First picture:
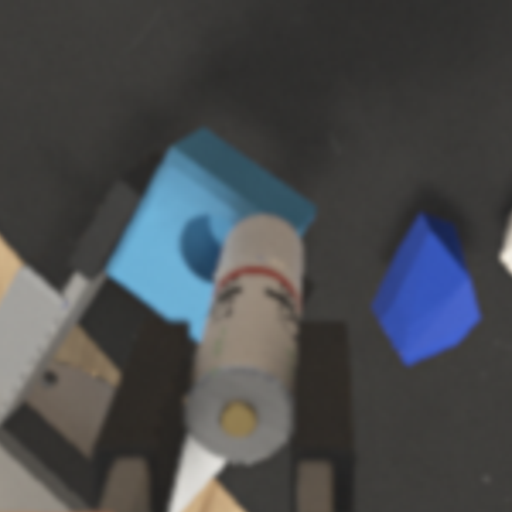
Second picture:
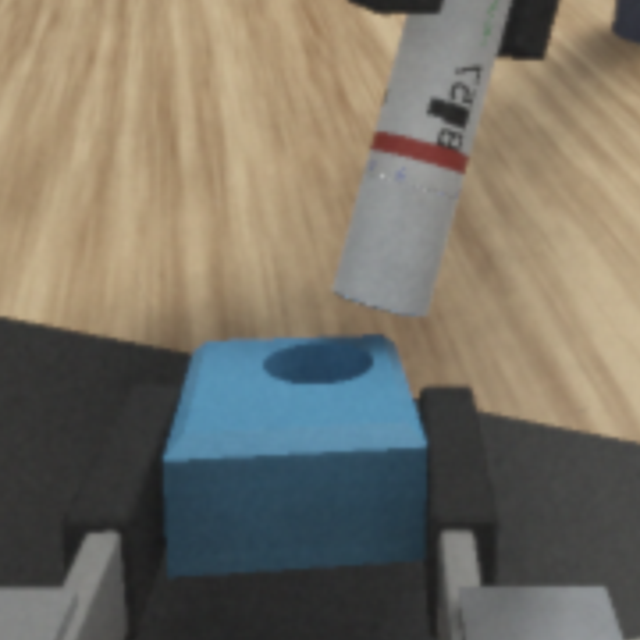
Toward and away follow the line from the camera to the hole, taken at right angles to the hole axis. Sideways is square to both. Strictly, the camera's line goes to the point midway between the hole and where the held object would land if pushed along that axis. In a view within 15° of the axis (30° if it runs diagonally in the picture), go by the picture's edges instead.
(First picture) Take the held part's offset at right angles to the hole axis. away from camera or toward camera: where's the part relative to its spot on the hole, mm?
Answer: toward camera, 11.2 mm
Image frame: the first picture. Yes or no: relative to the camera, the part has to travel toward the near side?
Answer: No
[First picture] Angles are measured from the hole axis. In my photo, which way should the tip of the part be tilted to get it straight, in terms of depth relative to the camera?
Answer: Toward the camera
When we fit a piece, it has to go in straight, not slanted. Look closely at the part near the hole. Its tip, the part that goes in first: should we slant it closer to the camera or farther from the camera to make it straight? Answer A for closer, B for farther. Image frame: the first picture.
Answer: A
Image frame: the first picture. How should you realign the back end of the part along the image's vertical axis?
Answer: Tilt it up
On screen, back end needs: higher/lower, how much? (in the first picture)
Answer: Higher, 14°
